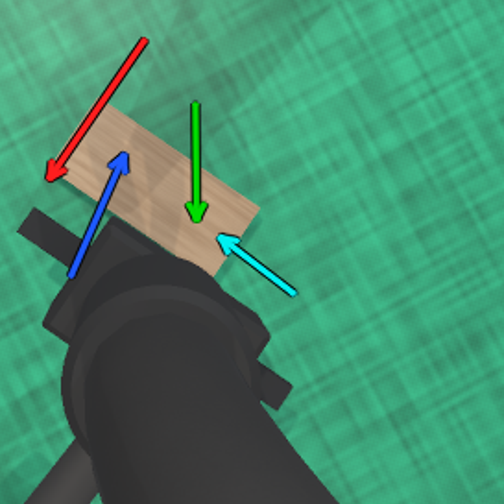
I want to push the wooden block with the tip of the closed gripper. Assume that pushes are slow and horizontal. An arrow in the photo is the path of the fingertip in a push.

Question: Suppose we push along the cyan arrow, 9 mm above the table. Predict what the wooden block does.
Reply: It slides along with almost no turn.
